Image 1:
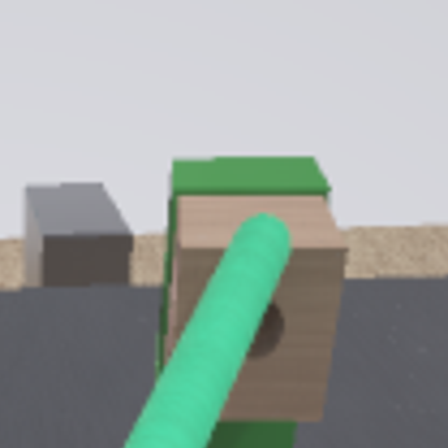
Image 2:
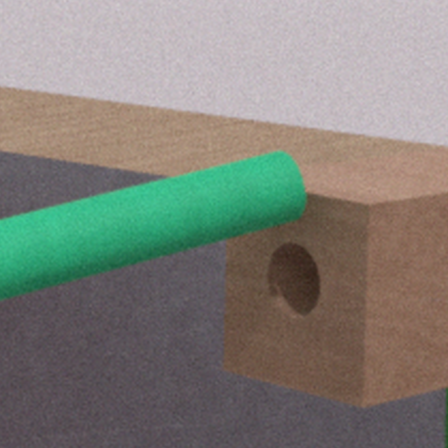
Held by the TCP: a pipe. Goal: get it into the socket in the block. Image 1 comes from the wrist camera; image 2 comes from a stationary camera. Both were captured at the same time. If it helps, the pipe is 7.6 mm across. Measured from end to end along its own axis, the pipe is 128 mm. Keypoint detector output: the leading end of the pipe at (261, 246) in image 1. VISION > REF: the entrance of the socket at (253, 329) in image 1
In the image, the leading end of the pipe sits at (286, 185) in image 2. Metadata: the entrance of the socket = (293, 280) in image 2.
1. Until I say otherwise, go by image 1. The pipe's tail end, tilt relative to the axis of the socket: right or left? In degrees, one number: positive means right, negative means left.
-12
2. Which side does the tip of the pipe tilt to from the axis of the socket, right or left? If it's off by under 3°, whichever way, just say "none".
right
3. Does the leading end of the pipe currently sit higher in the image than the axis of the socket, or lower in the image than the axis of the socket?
higher
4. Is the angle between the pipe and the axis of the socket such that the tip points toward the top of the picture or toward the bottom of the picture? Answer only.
up
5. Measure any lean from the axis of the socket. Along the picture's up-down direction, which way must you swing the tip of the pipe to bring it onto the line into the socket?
Downward
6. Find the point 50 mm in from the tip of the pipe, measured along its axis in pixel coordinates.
(176, 423)
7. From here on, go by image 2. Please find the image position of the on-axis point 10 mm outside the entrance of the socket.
(222, 293)
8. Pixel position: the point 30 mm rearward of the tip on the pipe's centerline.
(23, 254)
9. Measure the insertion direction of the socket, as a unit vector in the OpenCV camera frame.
[0.62, -0.06, 0.78]
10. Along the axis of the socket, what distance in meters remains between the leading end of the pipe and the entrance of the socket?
0.0011 m
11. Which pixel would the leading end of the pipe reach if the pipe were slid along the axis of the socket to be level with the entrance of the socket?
(294, 184)
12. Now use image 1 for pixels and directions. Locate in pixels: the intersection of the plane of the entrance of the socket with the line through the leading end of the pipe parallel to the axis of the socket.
(260, 244)
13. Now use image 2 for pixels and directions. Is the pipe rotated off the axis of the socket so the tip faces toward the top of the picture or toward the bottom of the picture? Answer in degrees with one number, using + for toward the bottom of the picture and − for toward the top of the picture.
-5
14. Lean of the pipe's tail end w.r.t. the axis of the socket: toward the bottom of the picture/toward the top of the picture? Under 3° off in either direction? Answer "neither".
down
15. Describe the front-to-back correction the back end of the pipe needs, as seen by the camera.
Leaning toward the camera
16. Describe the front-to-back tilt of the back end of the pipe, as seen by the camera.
Leaning away from the camera
